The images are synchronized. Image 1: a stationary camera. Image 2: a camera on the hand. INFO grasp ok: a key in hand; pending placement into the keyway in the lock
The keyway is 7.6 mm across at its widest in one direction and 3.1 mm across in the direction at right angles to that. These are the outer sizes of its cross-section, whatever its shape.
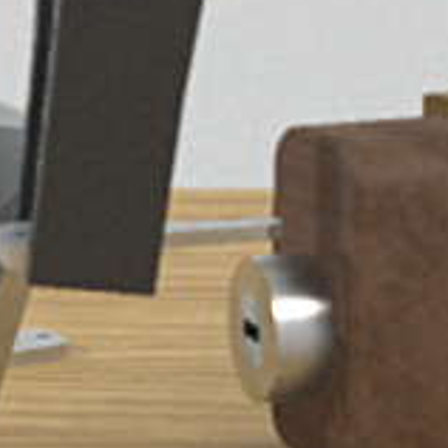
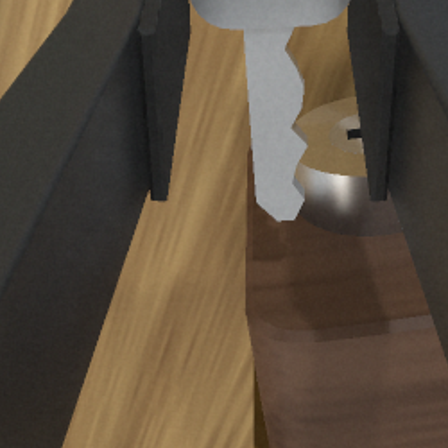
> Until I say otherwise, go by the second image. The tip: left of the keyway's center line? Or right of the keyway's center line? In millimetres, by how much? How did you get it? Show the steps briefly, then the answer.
Tip at (285, 215), keyway at (372, 131)
Gap along the axis ≈ 0.2 mm
Pushed straight in, it lands at (285, 216)
Its miss has a component of 95.0 px left
Scale that way ≈ 7.22 px/mm
Offset = 95.0 / 7.22 = 13.2 mm
Answer: left, 13.2 mm
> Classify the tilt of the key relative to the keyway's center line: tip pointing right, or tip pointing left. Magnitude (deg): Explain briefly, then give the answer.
Tip at (285, 215)
20 mm back along its center line: (277, 76)
If it were straight, that would be at (266, 77)
The difference has a component of 10.2 px right
At about 8.26 px/mm, that's 10.2 / 8.26 = 1.2 mm
Its back end leans asin(1.2 / 20) = 3° that way, so its tip points left
Answer: left, 3°
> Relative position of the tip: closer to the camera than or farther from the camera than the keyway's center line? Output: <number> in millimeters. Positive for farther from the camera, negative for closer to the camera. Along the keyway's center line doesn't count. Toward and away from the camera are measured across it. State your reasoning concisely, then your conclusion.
The second image: tip at (285, 215), keyway at (372, 131)
The first image: tip at (279, 227), keyway at (251, 330)
Let g be the gap along the axis, d the offset away from the second image's camera, and s the offset to the right in the second image
s ≈ -13.2 mm
In the second image it looks -9.9 mm out along the axis: 0.88 g + 0.47 d + 0.02 s = -9.9
In the first image it looks -16.2 mm across the axis (down is positive): 0.96 d - 0.28 s = -16.2
Solving: g = 0.1 mm, d = -20.7 mm
Answer: -20.7
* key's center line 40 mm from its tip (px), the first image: (36, 244)
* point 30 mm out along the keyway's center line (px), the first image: (85, 346)
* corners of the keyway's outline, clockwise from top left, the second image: (346, 130), (396, 123), (399, 133), (347, 139)
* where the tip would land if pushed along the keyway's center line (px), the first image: (280, 227)
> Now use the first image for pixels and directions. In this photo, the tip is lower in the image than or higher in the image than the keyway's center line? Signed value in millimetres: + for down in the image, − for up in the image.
-16.8
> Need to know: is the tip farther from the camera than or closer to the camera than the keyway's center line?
closer
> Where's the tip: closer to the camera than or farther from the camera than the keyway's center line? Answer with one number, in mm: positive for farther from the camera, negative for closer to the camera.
-18.0
